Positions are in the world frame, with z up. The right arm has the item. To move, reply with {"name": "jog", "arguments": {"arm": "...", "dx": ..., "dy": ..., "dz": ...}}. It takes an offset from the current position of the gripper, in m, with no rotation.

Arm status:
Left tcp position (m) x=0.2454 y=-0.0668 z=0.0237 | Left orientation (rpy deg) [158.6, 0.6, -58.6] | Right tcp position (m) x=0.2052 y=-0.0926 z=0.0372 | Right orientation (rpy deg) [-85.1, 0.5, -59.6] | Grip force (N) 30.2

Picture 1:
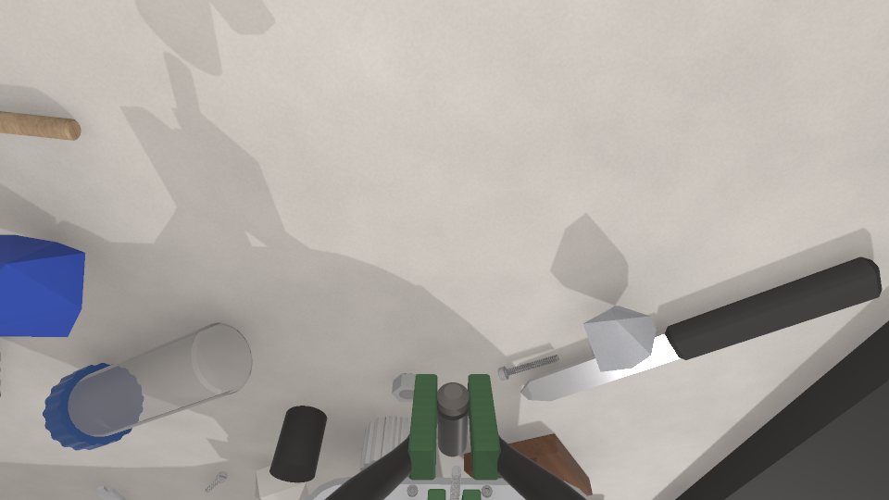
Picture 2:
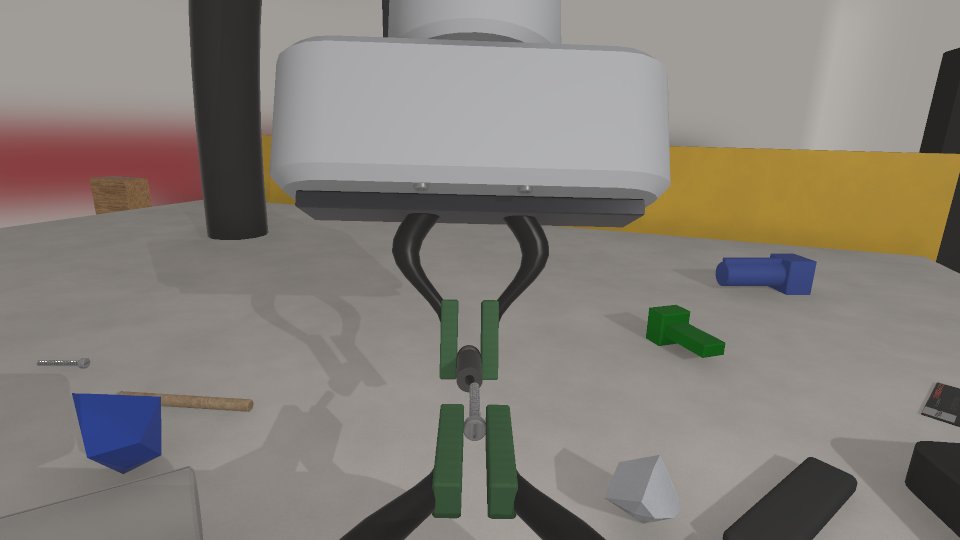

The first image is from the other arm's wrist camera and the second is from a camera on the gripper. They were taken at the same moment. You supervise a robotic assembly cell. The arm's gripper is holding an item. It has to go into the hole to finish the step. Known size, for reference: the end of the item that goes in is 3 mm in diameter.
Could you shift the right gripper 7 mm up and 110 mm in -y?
{"name": "jog", "arguments": {"arm": "right", "dx": 0.0000, "dy": -0.1100, "dz": 0.0070}}
